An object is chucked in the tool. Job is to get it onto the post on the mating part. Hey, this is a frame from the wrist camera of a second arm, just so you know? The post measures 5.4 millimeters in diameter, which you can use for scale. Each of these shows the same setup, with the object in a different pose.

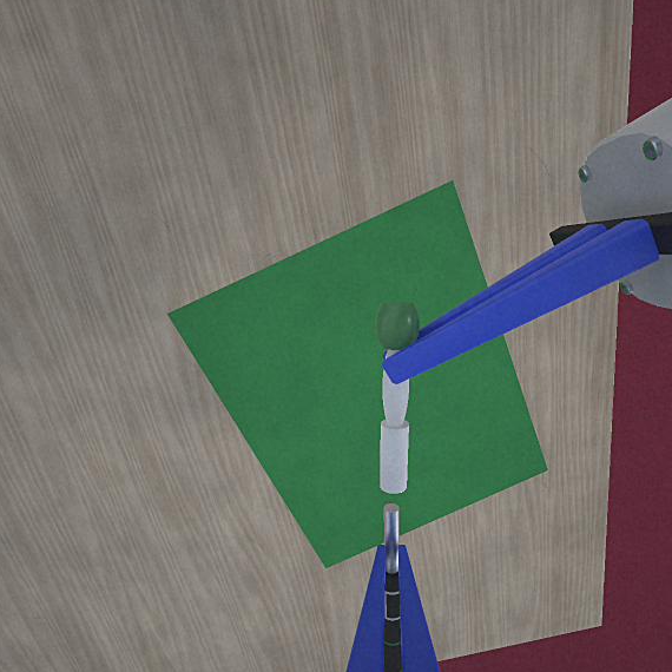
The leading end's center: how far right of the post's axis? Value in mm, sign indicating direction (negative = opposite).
0.8
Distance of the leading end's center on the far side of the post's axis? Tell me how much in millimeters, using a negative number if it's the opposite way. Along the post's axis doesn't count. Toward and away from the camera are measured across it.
3.3
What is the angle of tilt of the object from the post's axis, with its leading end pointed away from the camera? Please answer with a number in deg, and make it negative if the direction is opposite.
-1
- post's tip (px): (391, 507)
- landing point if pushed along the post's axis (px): (393, 502)

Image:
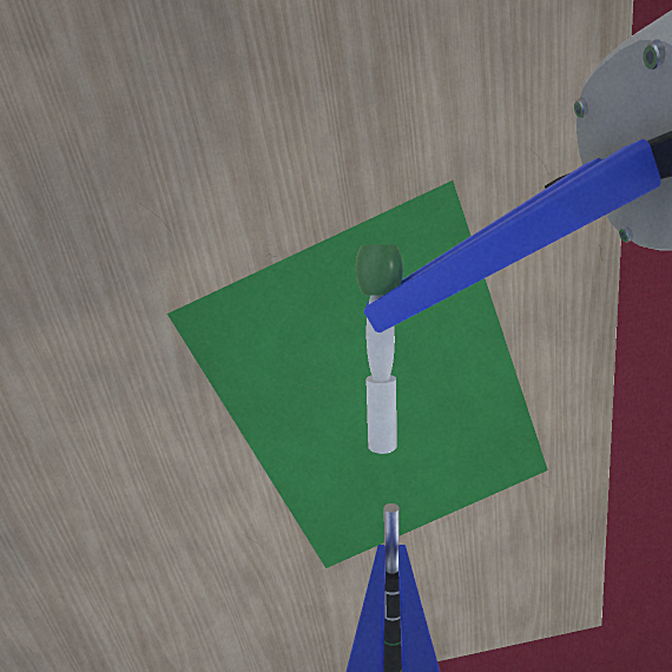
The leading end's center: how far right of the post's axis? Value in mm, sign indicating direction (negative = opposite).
-2.8
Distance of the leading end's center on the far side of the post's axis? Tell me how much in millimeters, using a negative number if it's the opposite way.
1.4
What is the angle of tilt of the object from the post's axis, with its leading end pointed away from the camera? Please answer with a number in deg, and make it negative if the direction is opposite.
0
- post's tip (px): (391, 507)
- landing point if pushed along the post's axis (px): (383, 505)

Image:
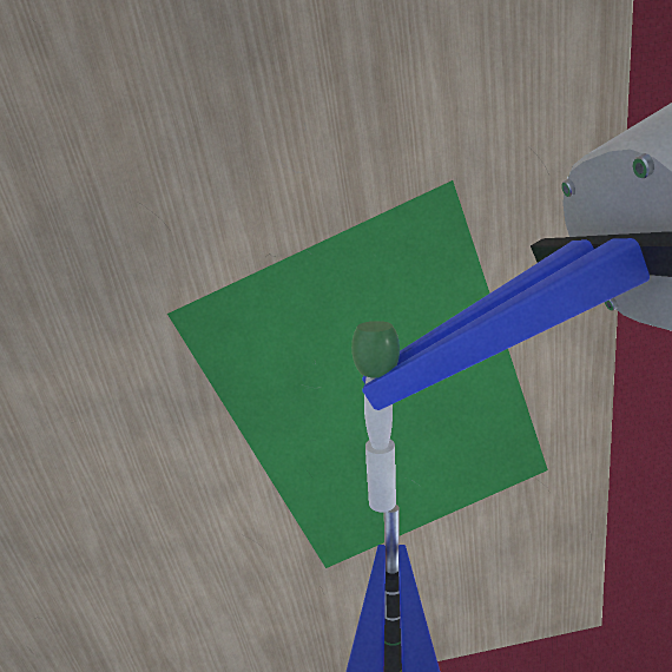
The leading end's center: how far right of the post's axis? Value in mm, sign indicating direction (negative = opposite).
-3.1
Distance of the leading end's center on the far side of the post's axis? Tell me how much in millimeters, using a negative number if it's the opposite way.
-0.6
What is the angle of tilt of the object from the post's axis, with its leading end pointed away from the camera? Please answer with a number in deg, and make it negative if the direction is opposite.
7
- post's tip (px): (391, 507)
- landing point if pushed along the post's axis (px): (382, 508)

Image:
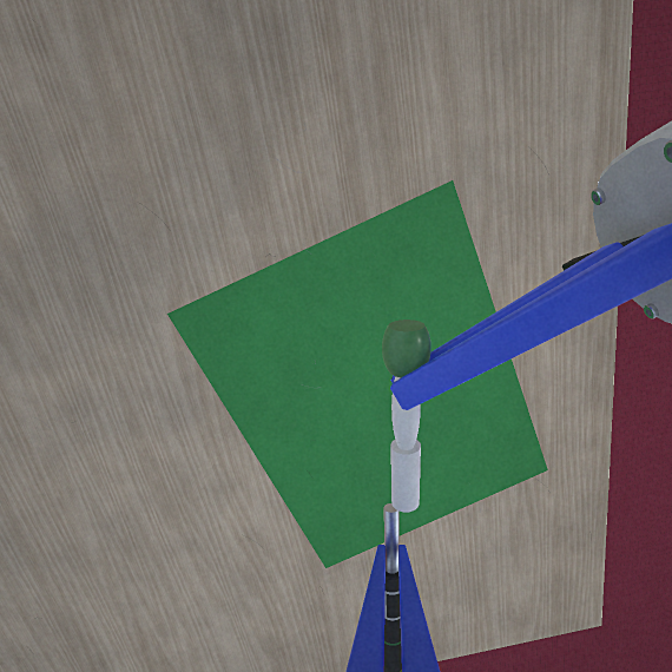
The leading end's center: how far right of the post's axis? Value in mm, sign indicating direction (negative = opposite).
5.0
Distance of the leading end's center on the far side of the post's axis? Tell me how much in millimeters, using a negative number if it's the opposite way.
-1.4
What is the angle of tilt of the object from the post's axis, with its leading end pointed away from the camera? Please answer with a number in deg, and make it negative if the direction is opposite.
9
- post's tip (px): (391, 507)
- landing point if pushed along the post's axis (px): (405, 510)

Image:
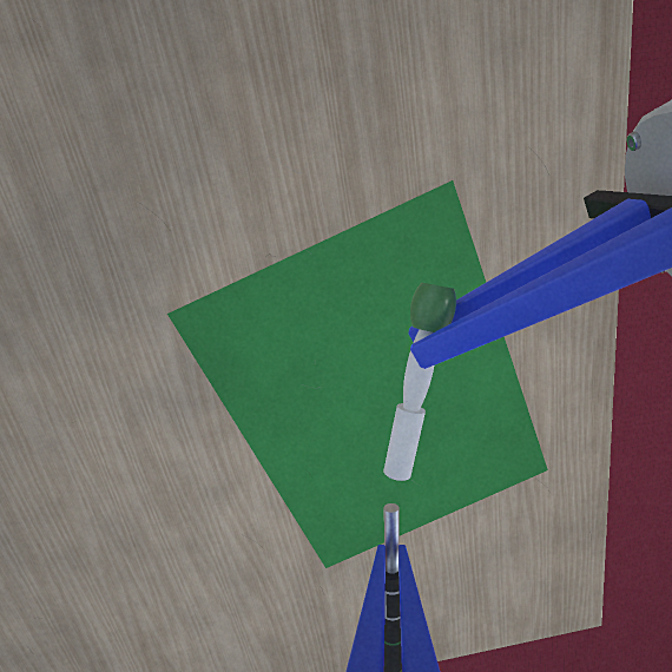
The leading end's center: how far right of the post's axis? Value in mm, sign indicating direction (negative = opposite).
2.1
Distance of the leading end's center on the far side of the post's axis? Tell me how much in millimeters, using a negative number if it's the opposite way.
1.5
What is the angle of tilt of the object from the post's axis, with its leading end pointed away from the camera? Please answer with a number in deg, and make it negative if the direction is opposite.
-4
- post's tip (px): (391, 507)
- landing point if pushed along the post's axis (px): (397, 505)

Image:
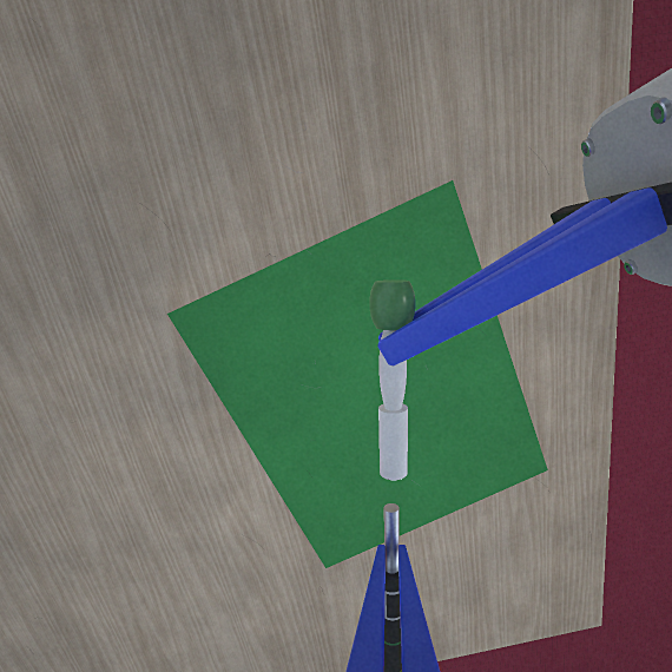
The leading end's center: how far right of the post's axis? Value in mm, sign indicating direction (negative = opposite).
0.9
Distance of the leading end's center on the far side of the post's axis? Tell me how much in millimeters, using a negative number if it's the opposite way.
1.4
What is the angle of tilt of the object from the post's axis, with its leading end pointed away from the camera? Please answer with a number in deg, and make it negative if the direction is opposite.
0
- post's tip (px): (391, 507)
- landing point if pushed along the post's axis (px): (393, 505)

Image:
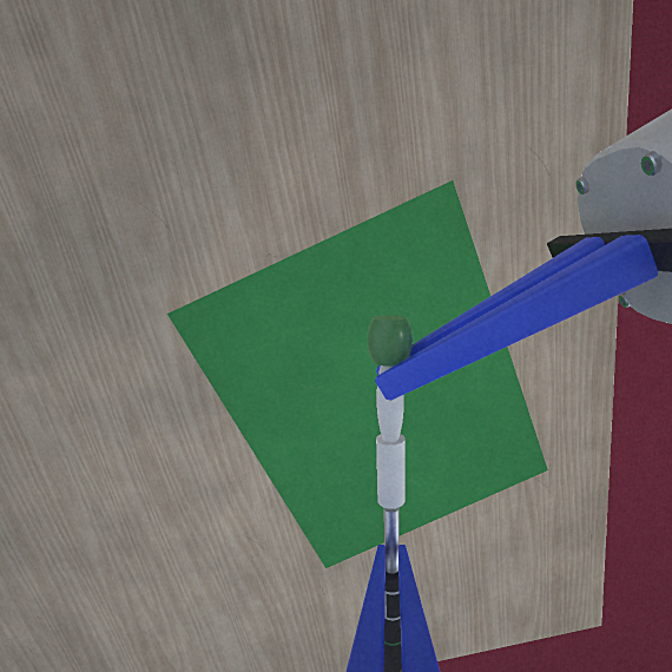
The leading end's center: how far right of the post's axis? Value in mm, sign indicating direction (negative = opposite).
0.0
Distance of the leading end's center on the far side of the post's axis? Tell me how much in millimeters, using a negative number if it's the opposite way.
0.0
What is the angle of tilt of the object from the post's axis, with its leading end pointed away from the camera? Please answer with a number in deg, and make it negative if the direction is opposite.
0
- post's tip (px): (391, 507)
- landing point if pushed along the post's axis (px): (391, 507)

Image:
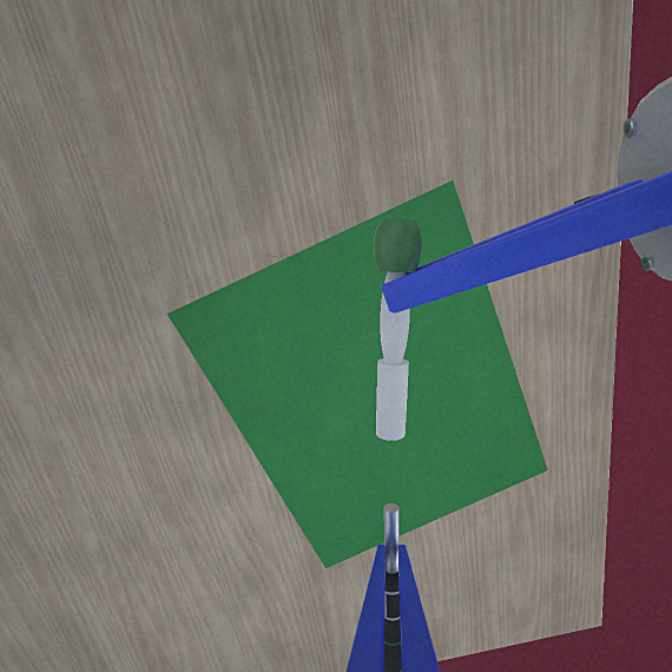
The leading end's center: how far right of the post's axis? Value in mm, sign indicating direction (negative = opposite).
-0.1
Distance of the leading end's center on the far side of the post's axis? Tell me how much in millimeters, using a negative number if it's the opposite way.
-1.8
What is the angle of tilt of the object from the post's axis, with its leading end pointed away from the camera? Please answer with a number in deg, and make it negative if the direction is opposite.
-2
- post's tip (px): (391, 507)
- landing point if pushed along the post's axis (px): (391, 510)
